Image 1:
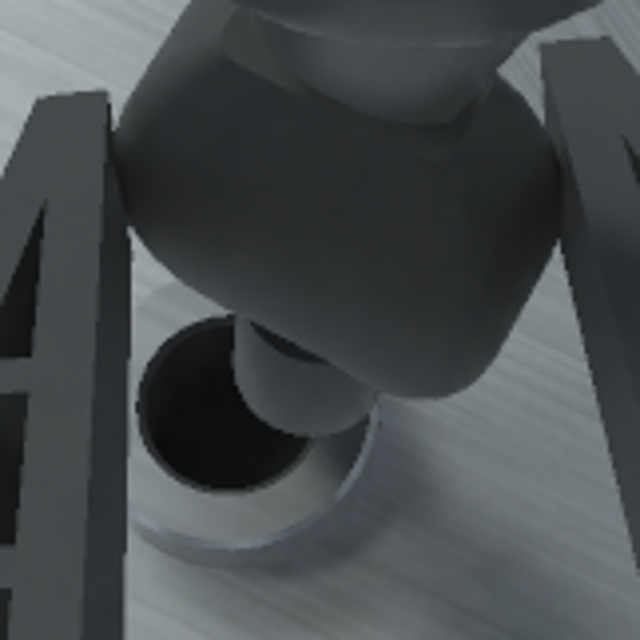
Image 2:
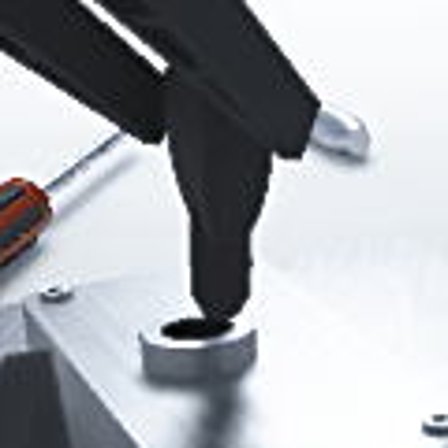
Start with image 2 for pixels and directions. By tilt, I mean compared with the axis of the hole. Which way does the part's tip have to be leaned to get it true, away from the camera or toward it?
Toward

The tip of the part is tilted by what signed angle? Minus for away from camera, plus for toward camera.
-4°

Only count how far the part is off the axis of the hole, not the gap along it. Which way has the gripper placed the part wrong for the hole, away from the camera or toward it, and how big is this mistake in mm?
Toward the camera, 3.0 mm.

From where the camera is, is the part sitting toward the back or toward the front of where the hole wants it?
front

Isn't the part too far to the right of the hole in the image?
Yes

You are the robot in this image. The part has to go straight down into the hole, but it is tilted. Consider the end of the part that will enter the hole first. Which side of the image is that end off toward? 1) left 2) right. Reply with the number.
1

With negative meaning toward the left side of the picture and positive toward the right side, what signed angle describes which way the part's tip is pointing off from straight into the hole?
-4°
